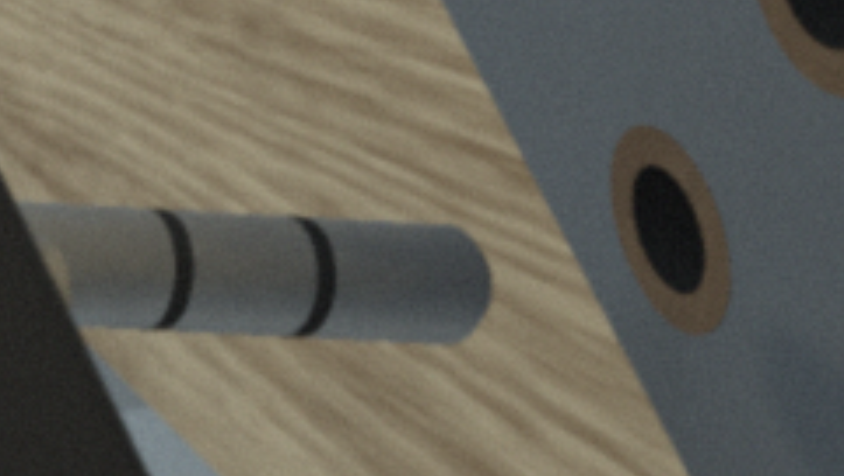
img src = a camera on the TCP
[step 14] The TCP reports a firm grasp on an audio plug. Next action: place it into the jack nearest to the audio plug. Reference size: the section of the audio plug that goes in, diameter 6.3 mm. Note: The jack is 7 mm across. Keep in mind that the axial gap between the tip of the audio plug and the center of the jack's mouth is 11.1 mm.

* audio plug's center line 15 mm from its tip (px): (188, 271)
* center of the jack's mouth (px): (668, 229)
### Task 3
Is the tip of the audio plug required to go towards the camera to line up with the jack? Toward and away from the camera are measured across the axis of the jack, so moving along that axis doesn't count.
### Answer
no
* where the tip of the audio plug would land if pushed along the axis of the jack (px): (694, 246)
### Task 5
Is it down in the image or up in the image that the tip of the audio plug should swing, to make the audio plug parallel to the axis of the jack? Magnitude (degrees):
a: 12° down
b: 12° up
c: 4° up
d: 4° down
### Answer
b
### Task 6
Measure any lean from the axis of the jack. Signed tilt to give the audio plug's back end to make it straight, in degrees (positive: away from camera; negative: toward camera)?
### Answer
+16°
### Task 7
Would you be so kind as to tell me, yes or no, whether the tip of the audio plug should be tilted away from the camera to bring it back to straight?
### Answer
No
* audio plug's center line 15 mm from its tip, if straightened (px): (165, 335)
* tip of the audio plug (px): (463, 285)
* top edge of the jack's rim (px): (648, 165)
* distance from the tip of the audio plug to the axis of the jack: 2 mm
